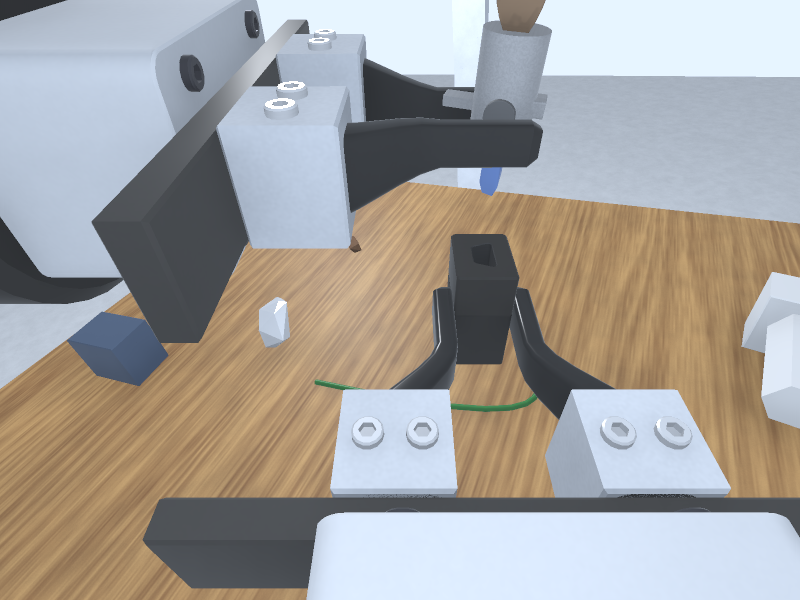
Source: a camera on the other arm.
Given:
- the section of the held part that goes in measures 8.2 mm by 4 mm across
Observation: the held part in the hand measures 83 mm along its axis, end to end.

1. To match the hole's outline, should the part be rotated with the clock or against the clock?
against
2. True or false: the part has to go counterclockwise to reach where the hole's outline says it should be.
True.
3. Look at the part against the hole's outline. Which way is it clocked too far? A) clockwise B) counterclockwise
A
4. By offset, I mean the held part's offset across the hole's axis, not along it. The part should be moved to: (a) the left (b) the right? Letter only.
b
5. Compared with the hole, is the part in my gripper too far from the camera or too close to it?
It's too far from the camera.
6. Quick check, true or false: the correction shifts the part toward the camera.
True
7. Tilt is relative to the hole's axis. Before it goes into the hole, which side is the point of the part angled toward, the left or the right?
It's angled toward the left.
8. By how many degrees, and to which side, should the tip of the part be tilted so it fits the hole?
3° to the right
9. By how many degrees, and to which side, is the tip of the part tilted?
3° to the left
